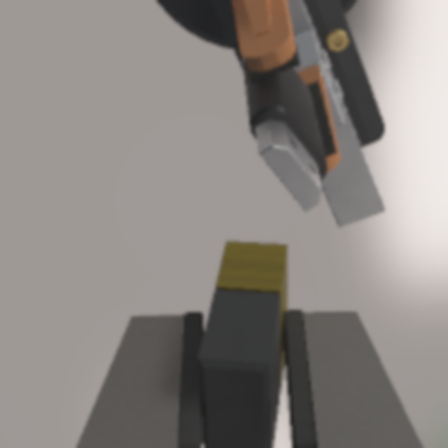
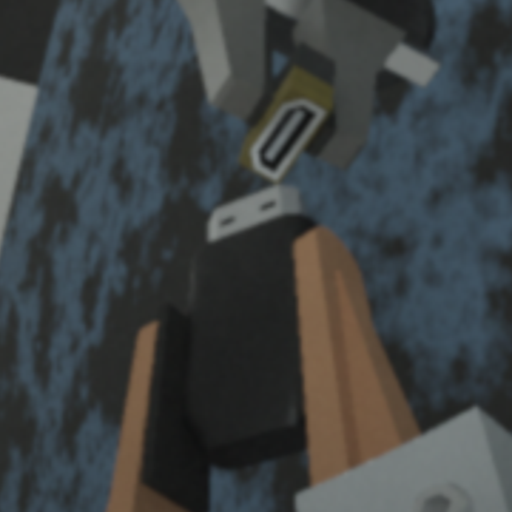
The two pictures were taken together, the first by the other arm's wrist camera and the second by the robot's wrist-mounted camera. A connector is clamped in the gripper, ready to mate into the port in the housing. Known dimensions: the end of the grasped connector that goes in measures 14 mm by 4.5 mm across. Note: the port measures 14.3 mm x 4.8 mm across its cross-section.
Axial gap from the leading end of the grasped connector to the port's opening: 29 mm
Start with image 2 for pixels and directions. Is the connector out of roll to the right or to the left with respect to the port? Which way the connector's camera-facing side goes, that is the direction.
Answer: Right
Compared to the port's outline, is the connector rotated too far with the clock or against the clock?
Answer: with
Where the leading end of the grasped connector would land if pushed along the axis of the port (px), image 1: (277,286)
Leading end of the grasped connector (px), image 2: (254,207)
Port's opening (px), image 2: (283,137)
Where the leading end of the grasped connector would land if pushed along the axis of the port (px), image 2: (275,122)
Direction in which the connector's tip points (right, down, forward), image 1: [0.01, 0.54, -0.84]
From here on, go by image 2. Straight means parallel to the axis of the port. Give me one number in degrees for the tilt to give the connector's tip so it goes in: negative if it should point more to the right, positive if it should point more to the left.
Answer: -9°
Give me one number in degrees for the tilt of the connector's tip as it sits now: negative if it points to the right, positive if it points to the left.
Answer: +9°
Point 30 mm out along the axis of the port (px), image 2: (264,228)
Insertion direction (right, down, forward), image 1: [-0.16, 0.55, -0.82]
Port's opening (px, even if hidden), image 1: (257,294)
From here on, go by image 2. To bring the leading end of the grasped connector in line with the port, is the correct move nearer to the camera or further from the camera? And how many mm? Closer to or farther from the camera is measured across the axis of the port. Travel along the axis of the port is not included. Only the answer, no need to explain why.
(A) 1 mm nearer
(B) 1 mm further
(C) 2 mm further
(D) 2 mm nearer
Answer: C
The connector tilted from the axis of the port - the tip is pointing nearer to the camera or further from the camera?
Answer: Nearer
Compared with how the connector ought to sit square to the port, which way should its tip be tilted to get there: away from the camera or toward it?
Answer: Away from the camera
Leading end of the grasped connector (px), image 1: (294,177)
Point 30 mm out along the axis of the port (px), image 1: (277,180)
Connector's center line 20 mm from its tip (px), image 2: (257,300)
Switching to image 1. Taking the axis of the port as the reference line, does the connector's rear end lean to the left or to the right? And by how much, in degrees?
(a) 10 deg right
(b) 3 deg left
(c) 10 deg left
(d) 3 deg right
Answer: c
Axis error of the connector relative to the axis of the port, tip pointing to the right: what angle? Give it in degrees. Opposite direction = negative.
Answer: 10
